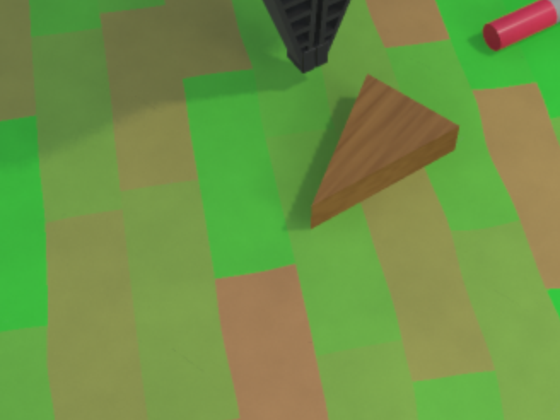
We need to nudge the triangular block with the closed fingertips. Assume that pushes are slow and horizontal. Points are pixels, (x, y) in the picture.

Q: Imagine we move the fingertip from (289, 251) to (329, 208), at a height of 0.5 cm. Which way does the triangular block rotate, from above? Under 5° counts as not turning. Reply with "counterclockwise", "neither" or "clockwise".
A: neither
